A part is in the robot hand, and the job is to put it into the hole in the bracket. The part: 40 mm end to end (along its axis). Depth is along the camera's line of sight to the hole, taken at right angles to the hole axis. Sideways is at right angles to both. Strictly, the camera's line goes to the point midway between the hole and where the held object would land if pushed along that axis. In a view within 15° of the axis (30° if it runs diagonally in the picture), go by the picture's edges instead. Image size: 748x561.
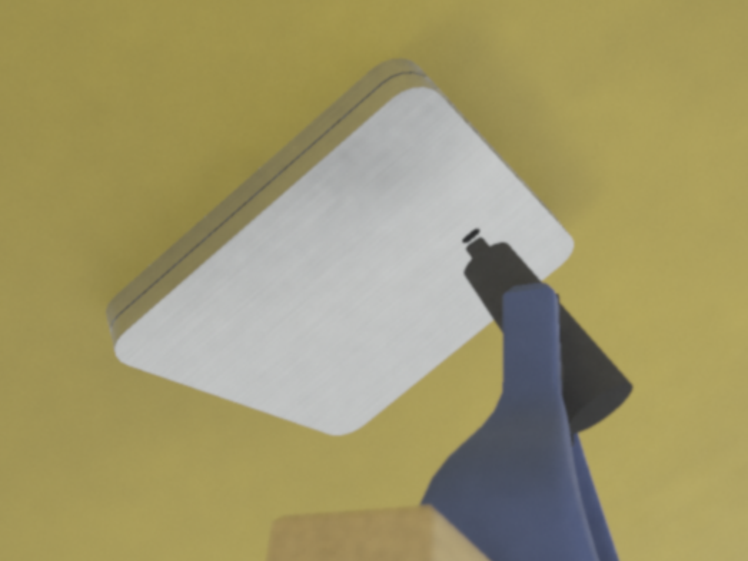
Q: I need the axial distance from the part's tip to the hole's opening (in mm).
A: 11.9
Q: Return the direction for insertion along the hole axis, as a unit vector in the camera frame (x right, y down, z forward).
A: [-0.46, -0.68, 0.57]
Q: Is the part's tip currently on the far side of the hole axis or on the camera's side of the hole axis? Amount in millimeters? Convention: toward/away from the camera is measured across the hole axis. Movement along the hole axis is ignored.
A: 12.6 mm to the camera's side
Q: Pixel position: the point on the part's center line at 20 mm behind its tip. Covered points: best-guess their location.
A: [531, 318]
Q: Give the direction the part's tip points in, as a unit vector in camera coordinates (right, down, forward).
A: [-0.49, -0.63, 0.60]
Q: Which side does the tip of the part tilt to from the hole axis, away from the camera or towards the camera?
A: Away
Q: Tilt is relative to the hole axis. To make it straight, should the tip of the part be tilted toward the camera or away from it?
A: The tip should be tilted 2° toward the camera.
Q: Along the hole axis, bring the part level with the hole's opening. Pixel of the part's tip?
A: [446, 202]
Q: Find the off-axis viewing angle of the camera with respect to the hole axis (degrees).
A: 52
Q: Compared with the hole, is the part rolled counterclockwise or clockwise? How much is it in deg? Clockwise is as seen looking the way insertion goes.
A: Hard to tell from this view: somewhere between 19 deg clockwise and 9 deg counterclockwise. A closer look or another angle would help.
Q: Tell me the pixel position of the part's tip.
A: [474, 243]
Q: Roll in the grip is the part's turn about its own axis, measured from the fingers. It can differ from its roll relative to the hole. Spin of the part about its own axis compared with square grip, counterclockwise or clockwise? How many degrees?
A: Can't tell exactly from this view: probably between 14 deg clockwise and 14 deg counterclockwise. A closer look or another angle would help.
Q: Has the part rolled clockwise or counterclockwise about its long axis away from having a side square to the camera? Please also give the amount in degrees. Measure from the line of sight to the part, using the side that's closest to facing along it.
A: Hard to tell from this view: probably between 15 deg clockwise and 13 deg counterclockwise. A closer look or another angle would help.
